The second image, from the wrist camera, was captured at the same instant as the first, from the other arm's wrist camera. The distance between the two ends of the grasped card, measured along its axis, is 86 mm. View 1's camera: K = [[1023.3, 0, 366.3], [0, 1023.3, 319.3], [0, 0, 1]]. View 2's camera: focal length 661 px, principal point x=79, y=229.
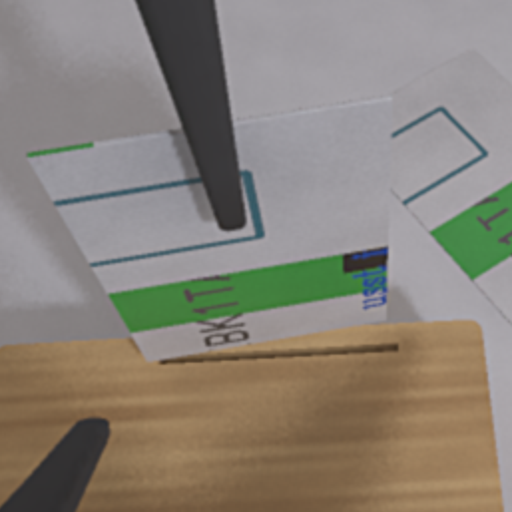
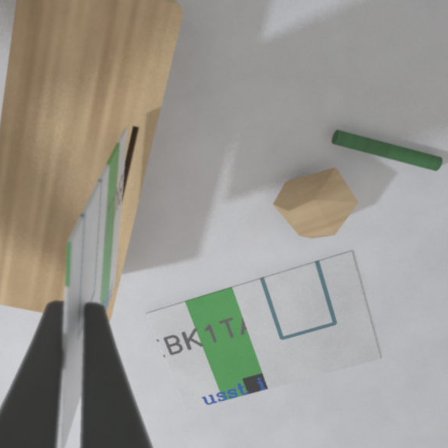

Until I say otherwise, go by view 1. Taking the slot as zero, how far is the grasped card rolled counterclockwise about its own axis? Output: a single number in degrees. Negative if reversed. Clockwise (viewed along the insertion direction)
8
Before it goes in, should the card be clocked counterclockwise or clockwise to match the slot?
clockwise
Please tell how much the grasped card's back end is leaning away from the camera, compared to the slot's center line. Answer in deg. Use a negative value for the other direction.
-7
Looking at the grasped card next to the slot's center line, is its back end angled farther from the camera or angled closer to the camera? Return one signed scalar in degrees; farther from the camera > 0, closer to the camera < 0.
-7
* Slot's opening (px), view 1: x=278, y=353
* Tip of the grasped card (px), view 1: x=267, y=339
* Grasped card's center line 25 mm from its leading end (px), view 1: x=255, y=294
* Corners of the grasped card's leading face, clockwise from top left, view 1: x=153, y=357, x=379, y=318, x=380, y=321, x=153, y=361
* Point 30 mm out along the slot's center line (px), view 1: x=263, y=285
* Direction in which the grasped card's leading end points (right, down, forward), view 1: [0.01, 0.38, 0.92]
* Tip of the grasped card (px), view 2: x=119, y=208
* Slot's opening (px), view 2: x=118, y=205
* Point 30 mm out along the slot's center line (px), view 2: x=116, y=243
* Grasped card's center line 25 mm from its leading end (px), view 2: x=108, y=239
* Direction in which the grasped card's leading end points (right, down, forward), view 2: [0.19, -0.40, 0.90]
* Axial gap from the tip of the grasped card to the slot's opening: 7 mm
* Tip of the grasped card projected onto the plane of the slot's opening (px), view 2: x=120, y=200
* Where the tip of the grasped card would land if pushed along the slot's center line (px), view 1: x=270, y=353
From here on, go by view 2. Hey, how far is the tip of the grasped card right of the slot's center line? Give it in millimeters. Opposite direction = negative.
0
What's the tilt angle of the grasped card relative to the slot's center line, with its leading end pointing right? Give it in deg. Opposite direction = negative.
7
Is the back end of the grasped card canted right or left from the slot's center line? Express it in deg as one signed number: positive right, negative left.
-7
